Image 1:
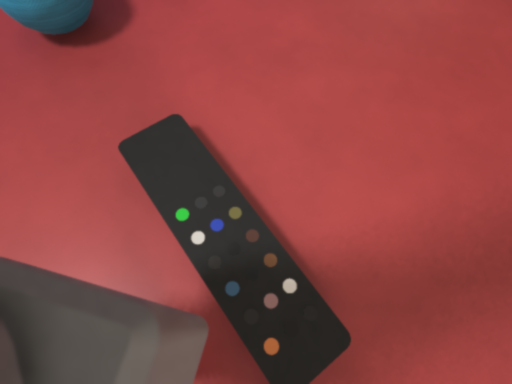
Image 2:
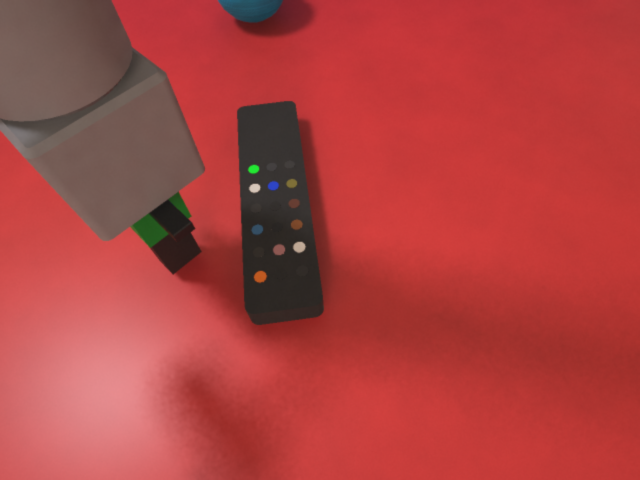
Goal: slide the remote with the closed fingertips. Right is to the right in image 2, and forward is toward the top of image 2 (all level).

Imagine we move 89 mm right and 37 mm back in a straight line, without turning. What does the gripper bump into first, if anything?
The remote
